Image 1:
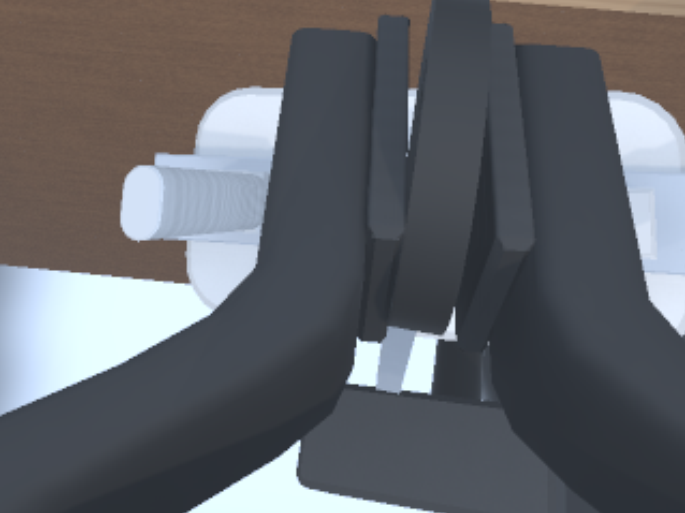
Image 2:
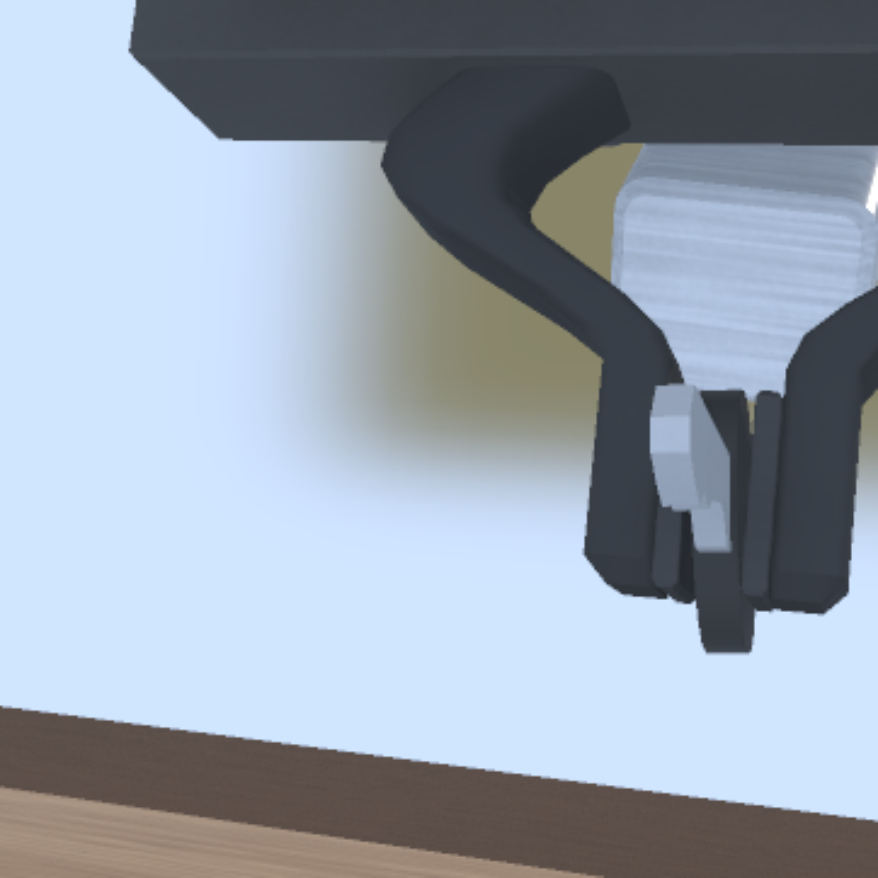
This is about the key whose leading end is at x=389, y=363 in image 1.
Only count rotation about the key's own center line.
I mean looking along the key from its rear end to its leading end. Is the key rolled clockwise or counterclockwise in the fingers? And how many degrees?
clockwise, 5 degrees
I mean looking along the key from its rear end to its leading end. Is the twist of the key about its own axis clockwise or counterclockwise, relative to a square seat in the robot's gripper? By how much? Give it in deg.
clockwise, 5 degrees
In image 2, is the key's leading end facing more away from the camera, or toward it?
toward
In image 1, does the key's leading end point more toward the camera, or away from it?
away
